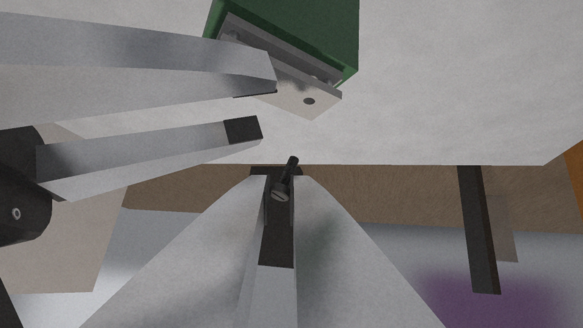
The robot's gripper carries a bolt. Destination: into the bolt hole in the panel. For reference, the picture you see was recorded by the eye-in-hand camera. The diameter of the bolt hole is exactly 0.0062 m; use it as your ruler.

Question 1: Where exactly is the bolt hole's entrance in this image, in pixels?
[309, 101]

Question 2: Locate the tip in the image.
[294, 158]

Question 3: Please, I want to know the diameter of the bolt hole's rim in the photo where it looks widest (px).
12 px

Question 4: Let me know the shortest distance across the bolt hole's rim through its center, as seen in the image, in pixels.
7 px

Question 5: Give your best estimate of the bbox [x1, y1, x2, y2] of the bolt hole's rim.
[303, 97, 315, 104]

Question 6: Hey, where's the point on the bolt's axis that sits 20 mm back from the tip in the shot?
[278, 194]

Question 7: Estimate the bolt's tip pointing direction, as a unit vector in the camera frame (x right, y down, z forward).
[0.34, -0.78, 0.53]

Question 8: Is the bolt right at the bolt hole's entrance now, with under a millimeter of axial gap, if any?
no

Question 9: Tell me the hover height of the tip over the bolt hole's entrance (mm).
33 mm

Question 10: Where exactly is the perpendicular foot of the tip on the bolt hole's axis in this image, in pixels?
[303, 159]

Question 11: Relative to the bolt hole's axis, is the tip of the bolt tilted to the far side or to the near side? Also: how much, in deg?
far side, 12°

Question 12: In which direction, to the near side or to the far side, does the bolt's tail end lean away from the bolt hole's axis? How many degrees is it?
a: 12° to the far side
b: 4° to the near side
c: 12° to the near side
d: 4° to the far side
c

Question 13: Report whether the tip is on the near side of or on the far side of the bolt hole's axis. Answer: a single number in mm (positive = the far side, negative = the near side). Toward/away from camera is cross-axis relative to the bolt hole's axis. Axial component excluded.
0

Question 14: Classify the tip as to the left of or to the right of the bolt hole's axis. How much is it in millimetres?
left, 4 mm
